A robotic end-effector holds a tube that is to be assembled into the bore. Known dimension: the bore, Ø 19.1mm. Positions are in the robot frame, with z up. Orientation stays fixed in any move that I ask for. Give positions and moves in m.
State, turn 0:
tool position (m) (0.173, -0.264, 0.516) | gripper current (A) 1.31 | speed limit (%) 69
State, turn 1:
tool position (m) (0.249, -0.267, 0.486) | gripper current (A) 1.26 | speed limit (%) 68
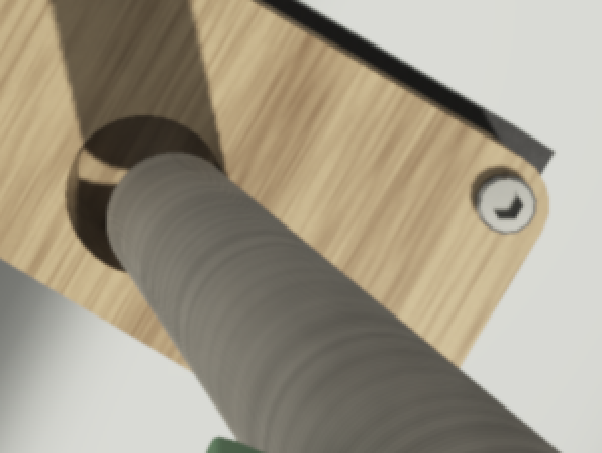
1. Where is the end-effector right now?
(0.249, -0.267, 0.486)
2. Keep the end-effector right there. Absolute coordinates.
(0.249, -0.267, 0.486)
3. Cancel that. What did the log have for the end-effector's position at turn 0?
(0.173, -0.264, 0.516)
